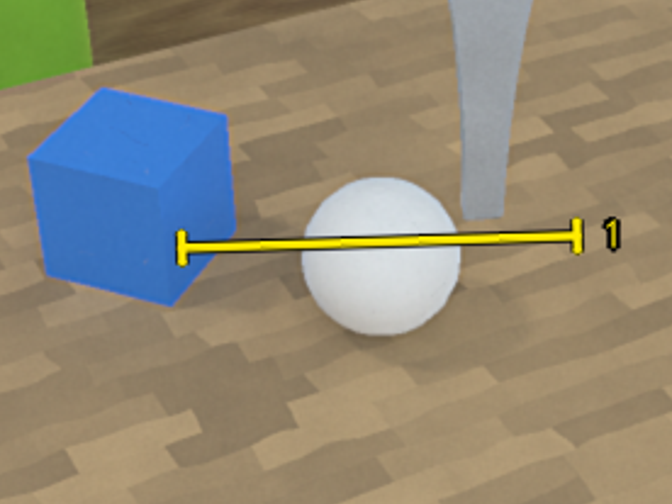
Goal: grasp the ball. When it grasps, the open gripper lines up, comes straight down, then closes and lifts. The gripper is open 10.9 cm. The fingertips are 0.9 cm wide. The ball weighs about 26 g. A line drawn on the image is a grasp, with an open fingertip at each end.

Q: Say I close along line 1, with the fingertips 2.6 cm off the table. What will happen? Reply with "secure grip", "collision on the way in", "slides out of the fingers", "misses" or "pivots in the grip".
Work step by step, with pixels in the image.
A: Open fingertips: (182, 248) and (577, 235)
Way in: clear.
The fingers overlap it by 1.8 cm from their tips.
Width at the pads: 4.1 cm
Once gripped, the pads press on it about 10° from head-on.
Weight: about 26 g
Center of mass: (381, 256), 0.1 cm horizontally from the middle of where it's gripped
The pads can hold that.
Answer: secure grip
